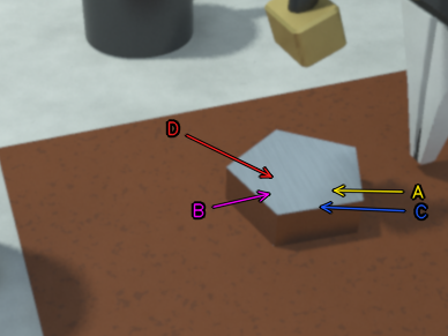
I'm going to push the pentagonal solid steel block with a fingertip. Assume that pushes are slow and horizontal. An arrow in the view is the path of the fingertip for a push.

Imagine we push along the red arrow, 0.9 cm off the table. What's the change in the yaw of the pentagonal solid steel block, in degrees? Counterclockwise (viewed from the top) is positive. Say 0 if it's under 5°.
0
